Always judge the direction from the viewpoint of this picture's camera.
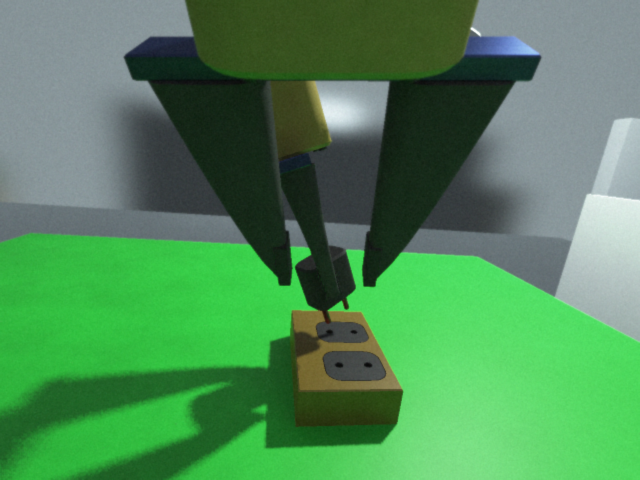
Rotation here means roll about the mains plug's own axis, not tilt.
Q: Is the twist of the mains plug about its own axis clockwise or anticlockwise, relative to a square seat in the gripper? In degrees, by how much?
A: anticlockwise, 30°
